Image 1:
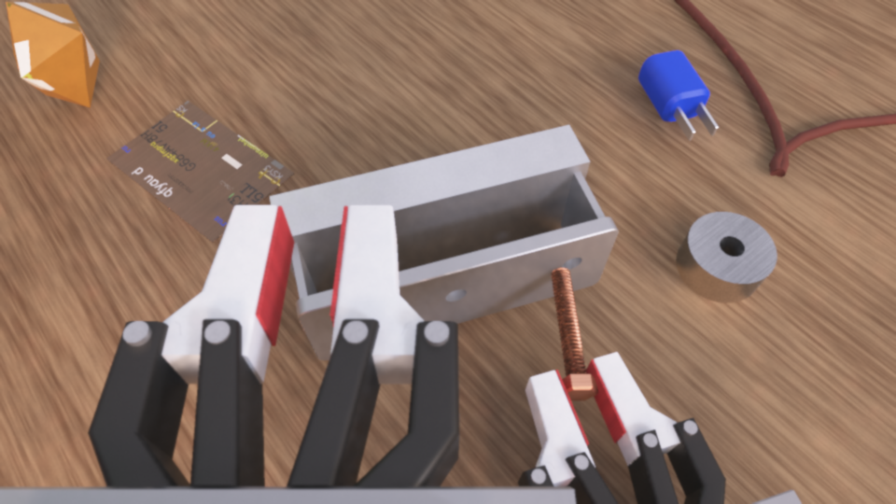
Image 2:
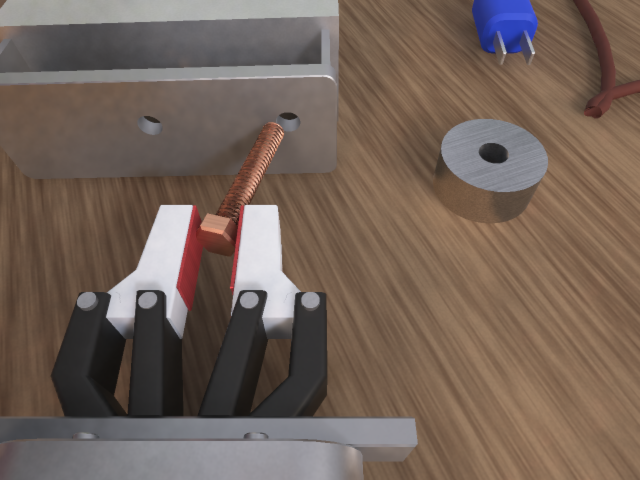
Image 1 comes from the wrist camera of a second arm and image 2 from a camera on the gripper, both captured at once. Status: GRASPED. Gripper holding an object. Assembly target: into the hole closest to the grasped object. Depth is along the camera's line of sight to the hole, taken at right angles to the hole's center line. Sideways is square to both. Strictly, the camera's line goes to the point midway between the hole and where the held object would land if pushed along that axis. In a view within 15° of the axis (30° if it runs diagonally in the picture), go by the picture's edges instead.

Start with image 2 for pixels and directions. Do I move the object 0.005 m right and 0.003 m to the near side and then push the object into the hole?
No. Swing the object's back end 15.7° right, pivoting on its tip. Then make that move, and push it straight in.
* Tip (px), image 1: [560, 272]
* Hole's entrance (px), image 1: [572, 263]
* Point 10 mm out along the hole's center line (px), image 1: [582, 283]
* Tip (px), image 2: [274, 130]
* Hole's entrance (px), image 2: [288, 122]
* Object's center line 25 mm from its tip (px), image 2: [249, 178]
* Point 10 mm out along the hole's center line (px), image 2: [287, 141]
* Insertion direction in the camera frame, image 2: [0.00, -0.82, 0.58]
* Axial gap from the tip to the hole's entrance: 0.001 m
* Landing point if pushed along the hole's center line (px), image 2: [274, 128]
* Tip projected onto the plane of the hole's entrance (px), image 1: [559, 270]
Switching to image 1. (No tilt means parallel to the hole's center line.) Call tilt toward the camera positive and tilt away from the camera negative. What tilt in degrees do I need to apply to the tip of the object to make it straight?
+7.9°
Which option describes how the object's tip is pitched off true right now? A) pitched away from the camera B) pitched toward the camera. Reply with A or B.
A
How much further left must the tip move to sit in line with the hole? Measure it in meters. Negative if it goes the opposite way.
-0.006
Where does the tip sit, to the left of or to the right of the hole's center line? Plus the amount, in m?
0.006 m left
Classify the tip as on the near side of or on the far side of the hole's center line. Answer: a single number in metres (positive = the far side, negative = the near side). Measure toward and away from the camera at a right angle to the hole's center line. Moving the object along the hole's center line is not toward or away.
0.001
